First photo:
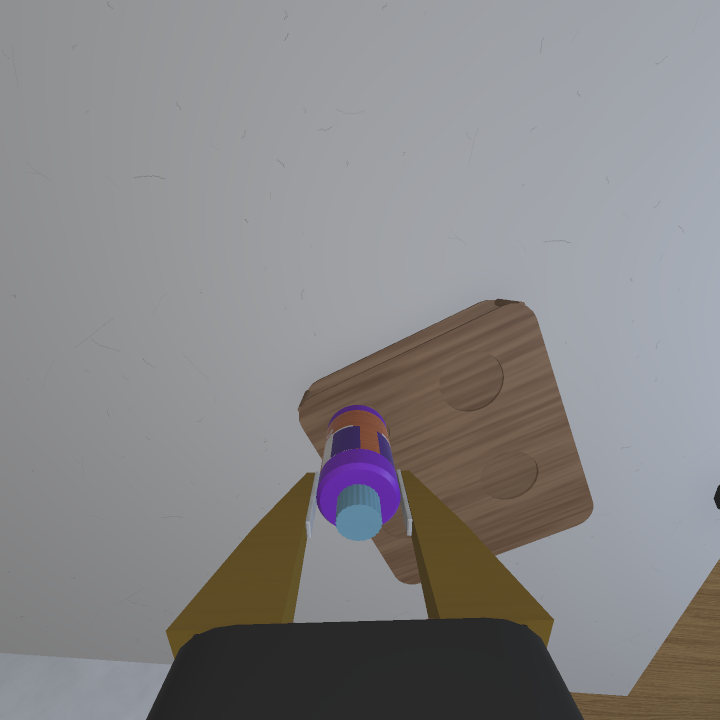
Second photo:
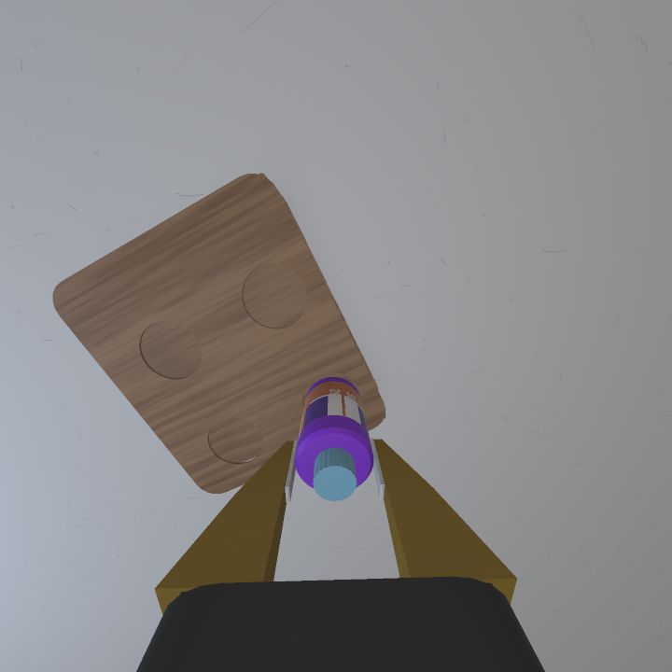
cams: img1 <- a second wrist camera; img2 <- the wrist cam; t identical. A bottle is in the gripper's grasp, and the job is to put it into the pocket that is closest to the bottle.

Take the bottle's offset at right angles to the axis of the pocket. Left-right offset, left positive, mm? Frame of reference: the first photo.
1.5 mm

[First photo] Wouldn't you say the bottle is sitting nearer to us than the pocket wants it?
Yes

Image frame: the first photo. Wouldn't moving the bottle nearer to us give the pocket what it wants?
No
